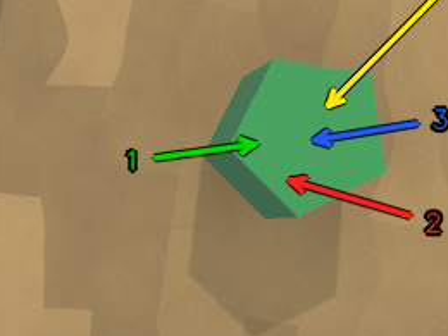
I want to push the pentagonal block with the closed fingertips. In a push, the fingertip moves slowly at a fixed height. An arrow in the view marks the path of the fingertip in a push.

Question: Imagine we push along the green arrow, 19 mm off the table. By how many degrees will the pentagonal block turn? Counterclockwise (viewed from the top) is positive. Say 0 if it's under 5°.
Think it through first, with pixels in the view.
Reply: The push goes from [155, 157] to [254, 144].
In the view, it goes mostly right.
The center of mass is at [293, 139]. Projected to the push's height, it's at [302, 136].
The push's line passes through the center of mass.
Pushing right, through the center of mass, slides it with almost no turn.
Answer: 0
